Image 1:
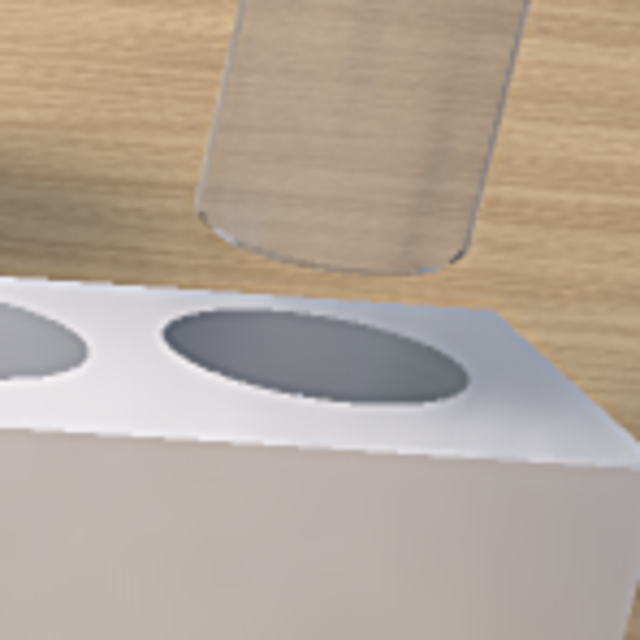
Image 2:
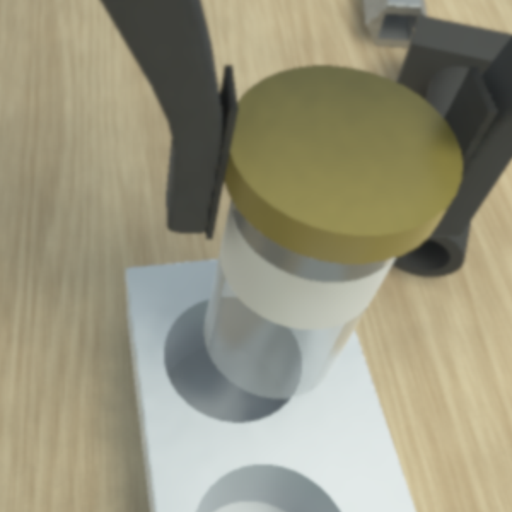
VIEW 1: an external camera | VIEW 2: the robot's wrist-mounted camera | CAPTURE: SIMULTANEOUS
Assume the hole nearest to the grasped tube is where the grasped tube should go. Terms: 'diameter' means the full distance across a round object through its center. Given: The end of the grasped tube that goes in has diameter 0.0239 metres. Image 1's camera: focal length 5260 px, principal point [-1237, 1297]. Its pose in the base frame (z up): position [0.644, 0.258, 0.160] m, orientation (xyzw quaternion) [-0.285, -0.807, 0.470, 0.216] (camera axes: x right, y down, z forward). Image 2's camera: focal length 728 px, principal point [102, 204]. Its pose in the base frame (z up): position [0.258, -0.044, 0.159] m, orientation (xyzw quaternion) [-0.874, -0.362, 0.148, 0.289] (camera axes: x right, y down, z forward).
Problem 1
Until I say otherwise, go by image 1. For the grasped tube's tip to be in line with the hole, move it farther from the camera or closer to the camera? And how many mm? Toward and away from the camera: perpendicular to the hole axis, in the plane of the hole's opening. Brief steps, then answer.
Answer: Image 1: leading end at [329, 234], hole at [315, 355]
Image 2: leading end at [269, 338], hole at [232, 356]
Let g be the gap along the axis, d the offset away from image 1's camera, and s the offset to the right in image 1
s ≈ -1.1 mm
In image 1 it looks 10.5 mm out along the axis: 0.96 g + 0.27 d = 10.5
In image 2 it looks 5.8 mm across the axis (right is positive): -1.0 d - 0.01 s = 5.8
Solving: g = 12.6 mm, d = -5.8 mm
Answer: 5.8 mm farther
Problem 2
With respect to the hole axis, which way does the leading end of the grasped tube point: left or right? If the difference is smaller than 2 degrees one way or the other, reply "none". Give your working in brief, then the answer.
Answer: Leading end at [329, 234]
10 mm back along its center line: [355, 124]
If it were straight, that would be at [354, 123]
The difference has a component of 1.1 px right
At about 11.8 px/mm, that's 1.1 / 11.8 = 0.1 mm
Its top leans asin(0.1 / 10) = 1° that way, so its leading end points left
Answer: none
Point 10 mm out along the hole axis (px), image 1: [339, 248]
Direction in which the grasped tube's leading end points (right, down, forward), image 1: [-0.08, 0.86, 0.50]
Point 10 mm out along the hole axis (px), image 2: [237, 332]
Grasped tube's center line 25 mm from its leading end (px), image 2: [297, 263]
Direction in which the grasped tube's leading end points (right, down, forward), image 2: [0.01, 0.61, 0.79]
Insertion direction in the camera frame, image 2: [0.05, 0.61, 0.79]
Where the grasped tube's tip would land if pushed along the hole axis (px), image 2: [260, 368]
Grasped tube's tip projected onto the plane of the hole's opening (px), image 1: [298, 371]
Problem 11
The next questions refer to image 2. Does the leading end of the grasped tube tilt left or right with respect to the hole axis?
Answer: Left
